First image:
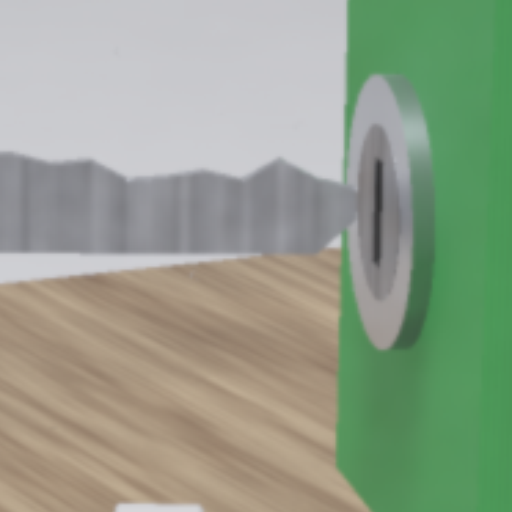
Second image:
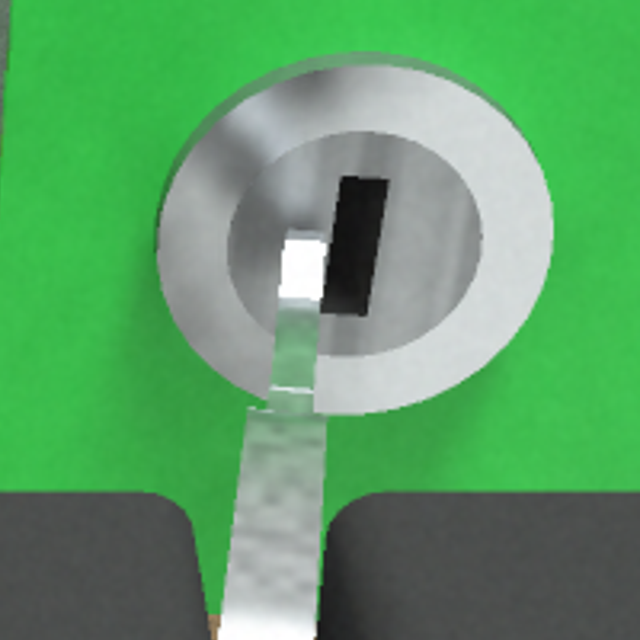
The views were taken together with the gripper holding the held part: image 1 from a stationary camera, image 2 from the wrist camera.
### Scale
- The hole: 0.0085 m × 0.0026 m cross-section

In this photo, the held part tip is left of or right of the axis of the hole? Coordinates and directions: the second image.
Left
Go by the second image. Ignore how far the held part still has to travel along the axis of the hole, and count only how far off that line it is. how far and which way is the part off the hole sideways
2.6 mm left
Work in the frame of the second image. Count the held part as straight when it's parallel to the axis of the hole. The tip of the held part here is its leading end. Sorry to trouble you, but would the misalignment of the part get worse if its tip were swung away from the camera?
Yes
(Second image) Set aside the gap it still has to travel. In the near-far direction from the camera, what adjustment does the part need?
Move it farther from the camera.
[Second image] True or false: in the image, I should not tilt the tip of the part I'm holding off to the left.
False
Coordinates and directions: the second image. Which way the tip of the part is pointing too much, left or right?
It points too much to the right.
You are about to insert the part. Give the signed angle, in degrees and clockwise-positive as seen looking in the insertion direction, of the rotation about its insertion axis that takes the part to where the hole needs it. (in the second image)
+4°
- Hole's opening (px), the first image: (378, 212)
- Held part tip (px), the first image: (355, 202)
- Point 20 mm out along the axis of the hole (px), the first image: (125, 219)
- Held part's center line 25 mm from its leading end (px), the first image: (37, 202)
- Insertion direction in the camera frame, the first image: [0.98, -0.03, 0.17]
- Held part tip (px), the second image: (304, 249)
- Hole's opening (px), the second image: (353, 247)
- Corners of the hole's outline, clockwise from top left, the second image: (340, 175), (389, 178), (366, 316), (319, 313)
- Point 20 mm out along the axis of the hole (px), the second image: (410, 445)
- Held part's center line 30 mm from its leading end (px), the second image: (275, 574)
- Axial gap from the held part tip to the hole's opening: 1.2 mm
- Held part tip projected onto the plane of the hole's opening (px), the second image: (302, 240)
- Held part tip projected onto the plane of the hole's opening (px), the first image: (369, 202)
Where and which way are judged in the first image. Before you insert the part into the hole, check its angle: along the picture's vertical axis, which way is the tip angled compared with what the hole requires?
Down
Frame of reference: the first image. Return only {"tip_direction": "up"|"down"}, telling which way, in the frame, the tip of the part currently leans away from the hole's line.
{"tip_direction": "down"}
